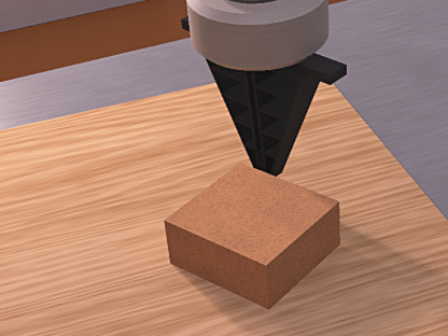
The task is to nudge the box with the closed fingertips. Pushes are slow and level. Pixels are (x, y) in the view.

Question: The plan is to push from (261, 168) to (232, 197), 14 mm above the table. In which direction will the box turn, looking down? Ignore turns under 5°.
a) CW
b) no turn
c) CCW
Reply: c
